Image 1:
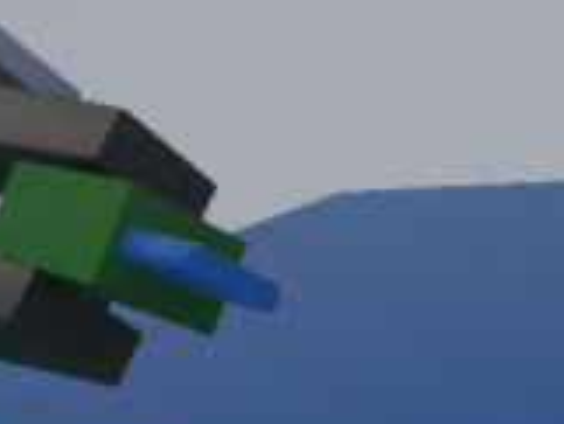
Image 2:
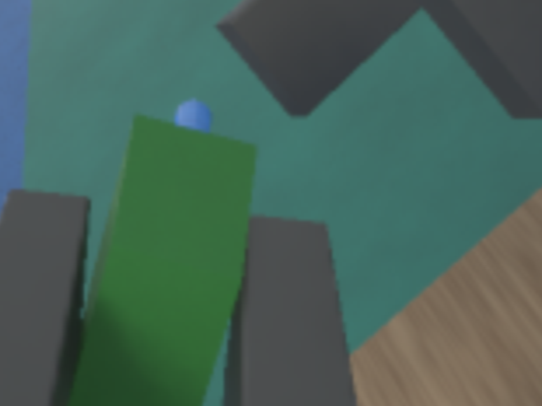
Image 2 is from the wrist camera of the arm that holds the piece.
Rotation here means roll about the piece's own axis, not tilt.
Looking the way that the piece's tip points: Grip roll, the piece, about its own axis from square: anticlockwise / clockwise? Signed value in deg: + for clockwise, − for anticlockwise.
9
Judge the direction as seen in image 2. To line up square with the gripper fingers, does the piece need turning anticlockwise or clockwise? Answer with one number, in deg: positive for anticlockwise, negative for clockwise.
9
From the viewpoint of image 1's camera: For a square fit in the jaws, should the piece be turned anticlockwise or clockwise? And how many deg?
9° clockwise
